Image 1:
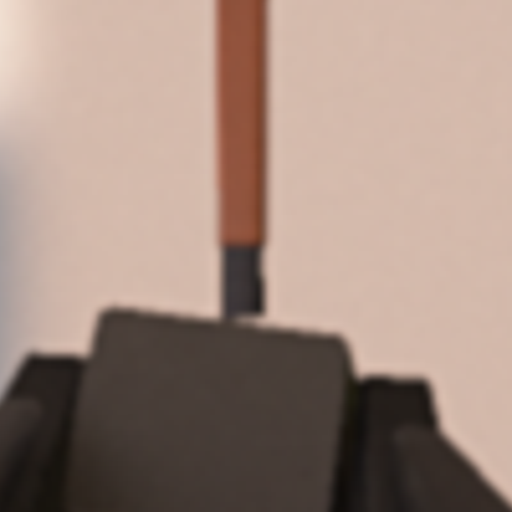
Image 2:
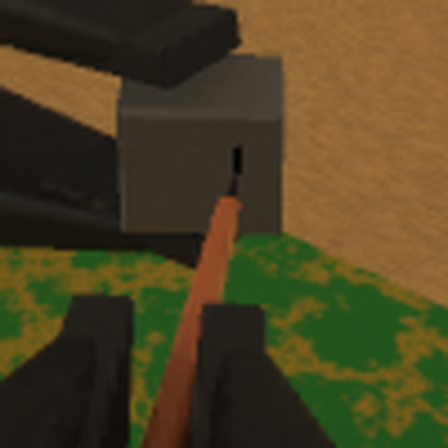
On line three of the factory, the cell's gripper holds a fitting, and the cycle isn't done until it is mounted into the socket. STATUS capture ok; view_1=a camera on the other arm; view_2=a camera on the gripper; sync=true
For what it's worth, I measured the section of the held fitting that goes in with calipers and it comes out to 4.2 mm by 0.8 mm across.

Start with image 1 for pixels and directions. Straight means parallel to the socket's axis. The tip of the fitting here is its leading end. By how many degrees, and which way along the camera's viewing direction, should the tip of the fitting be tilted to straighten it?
4° toward the camera
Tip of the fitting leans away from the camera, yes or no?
Yes
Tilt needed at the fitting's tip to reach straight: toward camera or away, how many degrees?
Toward, 4°
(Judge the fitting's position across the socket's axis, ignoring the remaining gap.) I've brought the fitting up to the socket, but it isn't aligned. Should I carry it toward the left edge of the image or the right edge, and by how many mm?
The left edge, 1 mm
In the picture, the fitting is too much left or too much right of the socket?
Too much right
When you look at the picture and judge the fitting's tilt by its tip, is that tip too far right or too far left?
The tip is too far right.
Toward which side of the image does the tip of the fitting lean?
Right
